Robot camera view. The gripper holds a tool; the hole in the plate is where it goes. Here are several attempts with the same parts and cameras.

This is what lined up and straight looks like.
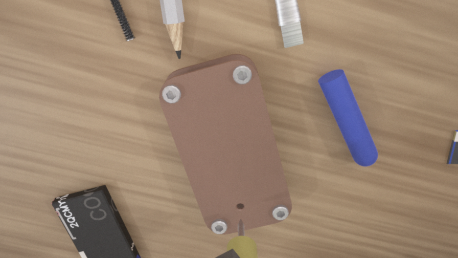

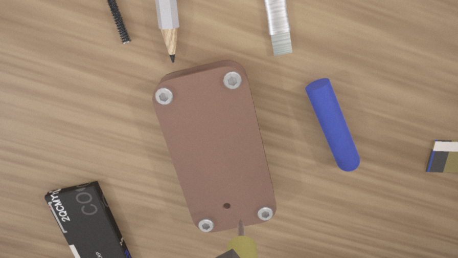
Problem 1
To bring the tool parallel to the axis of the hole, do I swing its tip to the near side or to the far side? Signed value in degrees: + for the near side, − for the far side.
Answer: 0
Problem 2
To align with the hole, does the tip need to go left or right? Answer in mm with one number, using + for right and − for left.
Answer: -5.7
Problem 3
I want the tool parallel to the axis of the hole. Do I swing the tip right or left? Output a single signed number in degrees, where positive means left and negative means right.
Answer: 0
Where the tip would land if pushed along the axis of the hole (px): [240, 199]

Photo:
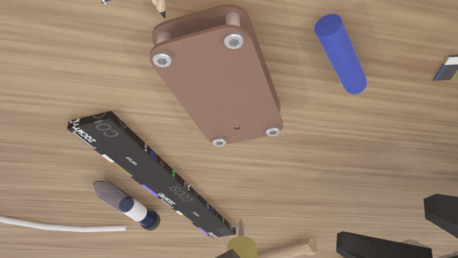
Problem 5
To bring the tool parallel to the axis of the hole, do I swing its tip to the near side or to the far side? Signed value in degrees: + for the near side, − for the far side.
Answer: 34
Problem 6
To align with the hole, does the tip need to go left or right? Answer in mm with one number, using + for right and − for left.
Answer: 0.5
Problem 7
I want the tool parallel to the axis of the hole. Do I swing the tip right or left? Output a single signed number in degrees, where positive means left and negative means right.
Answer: 1
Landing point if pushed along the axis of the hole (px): [235, 125]

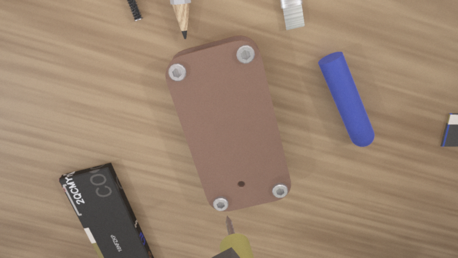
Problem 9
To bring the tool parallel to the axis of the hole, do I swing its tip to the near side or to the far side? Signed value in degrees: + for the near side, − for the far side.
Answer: -2
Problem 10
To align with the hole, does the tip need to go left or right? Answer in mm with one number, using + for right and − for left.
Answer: 6.0
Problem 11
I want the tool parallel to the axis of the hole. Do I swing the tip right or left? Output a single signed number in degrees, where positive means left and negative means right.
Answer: -10
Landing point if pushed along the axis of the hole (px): [227, 191]

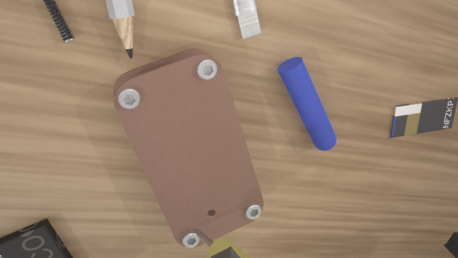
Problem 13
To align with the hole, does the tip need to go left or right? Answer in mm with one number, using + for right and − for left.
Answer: 8.3
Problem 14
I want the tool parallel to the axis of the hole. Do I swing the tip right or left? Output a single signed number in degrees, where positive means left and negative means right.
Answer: -20
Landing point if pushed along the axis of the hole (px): [193, 227]

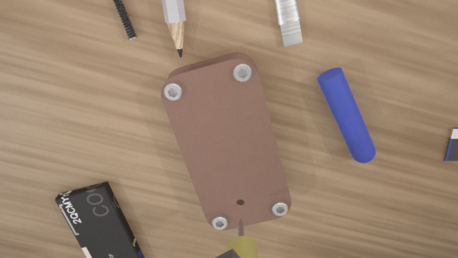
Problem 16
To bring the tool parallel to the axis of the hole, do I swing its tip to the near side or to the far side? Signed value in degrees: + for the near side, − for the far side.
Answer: 0
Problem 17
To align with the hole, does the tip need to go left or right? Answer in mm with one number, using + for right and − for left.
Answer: 0.1
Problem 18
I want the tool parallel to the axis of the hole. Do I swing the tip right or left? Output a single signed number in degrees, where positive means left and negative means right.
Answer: 0
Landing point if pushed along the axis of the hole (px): [240, 203]

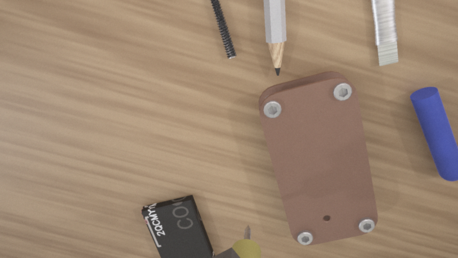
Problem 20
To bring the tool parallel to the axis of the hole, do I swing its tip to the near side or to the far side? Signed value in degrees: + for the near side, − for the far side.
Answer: 3
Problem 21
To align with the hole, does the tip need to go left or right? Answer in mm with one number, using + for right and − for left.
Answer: 32.3
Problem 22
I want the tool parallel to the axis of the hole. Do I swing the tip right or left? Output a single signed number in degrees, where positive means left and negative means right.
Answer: 3
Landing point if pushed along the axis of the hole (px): [248, 209]

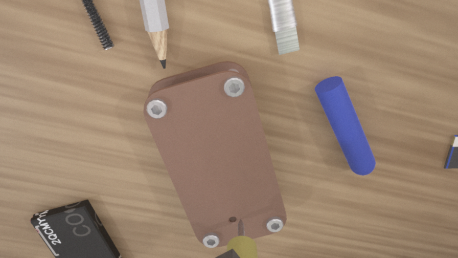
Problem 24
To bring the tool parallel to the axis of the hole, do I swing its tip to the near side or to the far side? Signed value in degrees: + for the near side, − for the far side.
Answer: 4
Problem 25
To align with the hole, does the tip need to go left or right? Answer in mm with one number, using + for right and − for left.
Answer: -3.1
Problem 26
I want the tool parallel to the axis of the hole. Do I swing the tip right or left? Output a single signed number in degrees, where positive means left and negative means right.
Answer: 3
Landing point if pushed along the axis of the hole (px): [240, 218]
